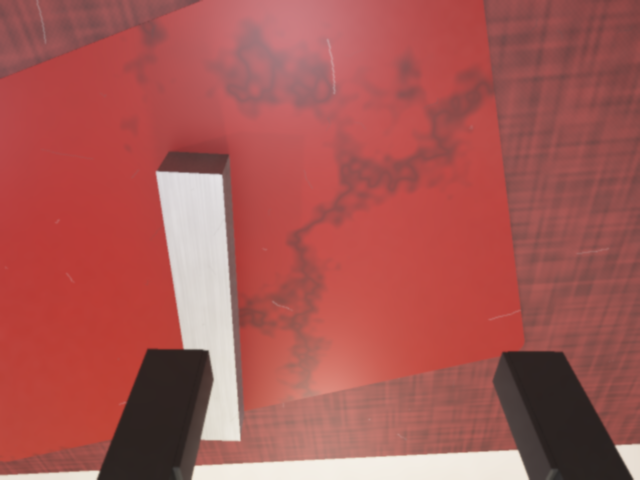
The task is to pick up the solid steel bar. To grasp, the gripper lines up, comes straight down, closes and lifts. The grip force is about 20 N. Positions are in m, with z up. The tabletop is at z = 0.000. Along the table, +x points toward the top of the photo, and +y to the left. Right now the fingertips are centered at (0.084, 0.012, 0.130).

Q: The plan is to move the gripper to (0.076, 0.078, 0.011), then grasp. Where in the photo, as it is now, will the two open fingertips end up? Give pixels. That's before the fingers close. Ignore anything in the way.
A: (114, 161) and (257, 163)

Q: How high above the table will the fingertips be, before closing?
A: 0.011 m

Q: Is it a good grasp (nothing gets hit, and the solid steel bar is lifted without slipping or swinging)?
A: No

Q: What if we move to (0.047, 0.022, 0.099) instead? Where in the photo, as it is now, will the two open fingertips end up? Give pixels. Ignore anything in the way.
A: (214, 367) and (409, 368)

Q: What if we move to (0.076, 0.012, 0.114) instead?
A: (227, 335) and (470, 336)

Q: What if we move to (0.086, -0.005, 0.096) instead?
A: (296, 263) and (522, 265)
